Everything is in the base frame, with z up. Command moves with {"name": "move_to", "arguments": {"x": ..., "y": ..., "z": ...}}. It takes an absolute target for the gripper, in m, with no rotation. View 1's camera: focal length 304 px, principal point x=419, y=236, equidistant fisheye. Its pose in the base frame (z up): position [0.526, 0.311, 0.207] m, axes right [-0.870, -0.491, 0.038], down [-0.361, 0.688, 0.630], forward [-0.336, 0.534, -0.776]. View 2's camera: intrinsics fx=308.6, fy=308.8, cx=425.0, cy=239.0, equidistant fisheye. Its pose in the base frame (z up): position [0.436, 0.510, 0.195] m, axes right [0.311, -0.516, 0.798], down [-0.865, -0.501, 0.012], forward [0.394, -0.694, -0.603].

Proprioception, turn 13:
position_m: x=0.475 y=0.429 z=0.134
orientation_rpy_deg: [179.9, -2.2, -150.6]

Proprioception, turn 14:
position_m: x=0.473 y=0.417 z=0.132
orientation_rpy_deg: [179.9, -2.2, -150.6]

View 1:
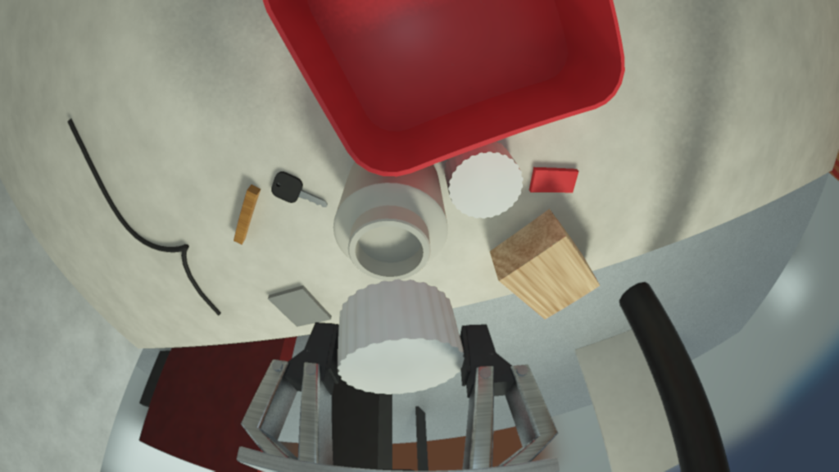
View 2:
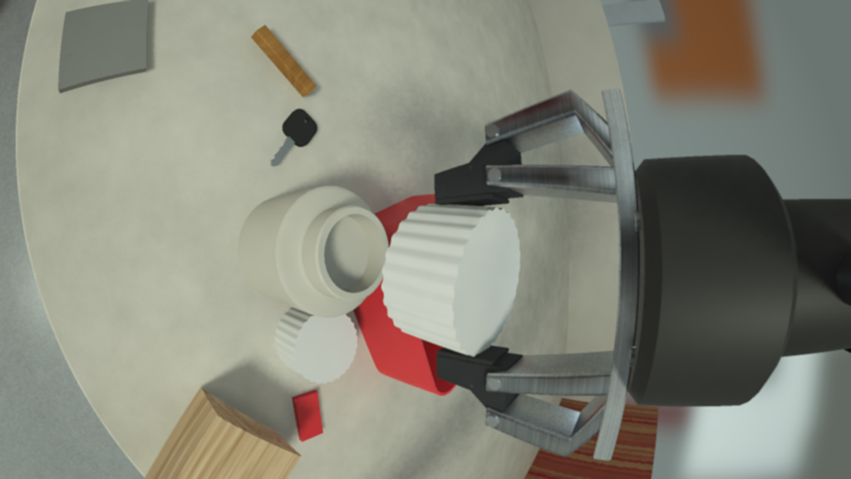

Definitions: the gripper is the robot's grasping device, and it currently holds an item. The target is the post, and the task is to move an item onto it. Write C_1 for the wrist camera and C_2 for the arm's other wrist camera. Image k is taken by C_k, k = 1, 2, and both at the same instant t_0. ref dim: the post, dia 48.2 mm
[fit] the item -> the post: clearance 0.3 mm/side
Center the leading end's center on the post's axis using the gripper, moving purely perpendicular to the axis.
{"name": "move_to", "arguments": {"x": 0.477, "y": 0.419, "z": 0.132}}

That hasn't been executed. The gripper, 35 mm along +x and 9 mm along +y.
{"name": "move_to", "arguments": {"x": 0.508, "y": 0.426, "z": 0.132}}
